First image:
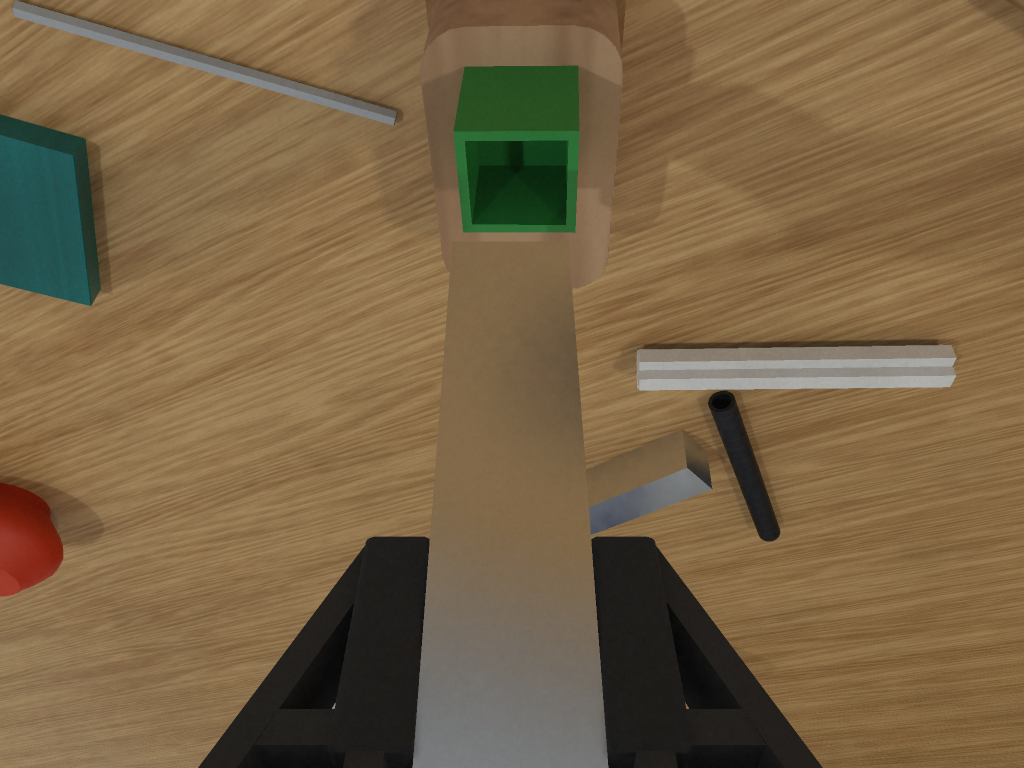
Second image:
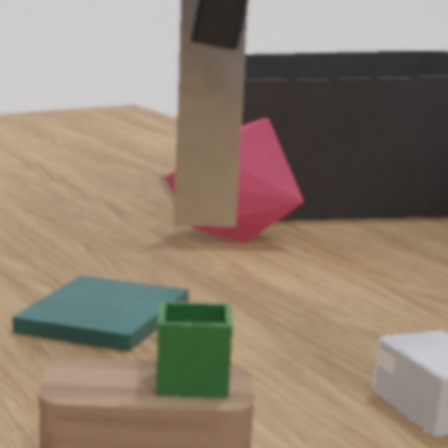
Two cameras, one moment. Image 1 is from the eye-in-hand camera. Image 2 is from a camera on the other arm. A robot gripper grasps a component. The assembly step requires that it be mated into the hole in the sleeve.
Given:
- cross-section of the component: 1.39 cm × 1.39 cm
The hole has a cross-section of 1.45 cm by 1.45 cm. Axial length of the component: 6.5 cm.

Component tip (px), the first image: (510, 284)
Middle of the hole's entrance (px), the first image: (517, 184)
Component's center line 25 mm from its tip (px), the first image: (510, 445)
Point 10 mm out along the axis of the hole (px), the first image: (514, 227)
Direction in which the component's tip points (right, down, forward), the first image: [0.00, -0.76, 0.65]
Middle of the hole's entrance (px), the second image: (195, 313)
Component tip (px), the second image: (205, 217)
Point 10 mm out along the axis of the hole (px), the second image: (197, 272)
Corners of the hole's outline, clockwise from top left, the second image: (165, 303), (225, 304), (226, 323), (164, 322)
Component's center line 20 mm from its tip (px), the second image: (209, 129)
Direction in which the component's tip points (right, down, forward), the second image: [0.03, 0.89, 0.46]
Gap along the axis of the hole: 23.3 mm
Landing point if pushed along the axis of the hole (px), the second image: (200, 313)
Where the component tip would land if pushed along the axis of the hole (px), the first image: (517, 177)

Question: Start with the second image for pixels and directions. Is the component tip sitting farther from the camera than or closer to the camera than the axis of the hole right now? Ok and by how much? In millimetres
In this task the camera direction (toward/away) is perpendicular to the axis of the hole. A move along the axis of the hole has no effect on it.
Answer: 0.1 mm closer

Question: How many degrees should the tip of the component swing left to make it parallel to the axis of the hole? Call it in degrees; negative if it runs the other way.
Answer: 0

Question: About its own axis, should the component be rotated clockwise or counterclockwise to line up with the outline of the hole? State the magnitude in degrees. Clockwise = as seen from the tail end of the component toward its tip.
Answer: 2 degrees counterclockwise

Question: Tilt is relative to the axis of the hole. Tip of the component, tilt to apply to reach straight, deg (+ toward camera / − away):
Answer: 3°

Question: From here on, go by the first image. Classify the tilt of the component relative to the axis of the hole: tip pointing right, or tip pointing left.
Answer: Left

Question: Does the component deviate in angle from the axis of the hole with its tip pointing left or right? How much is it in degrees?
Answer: 3 degrees left
